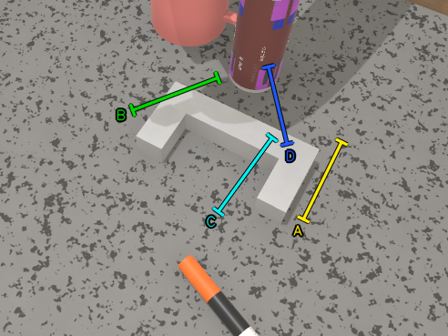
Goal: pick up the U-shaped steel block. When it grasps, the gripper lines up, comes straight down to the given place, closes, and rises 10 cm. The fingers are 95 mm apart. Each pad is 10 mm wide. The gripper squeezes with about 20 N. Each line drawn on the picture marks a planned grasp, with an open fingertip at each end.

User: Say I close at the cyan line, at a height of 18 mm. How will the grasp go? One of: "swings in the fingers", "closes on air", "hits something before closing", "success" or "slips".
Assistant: hits something before closing
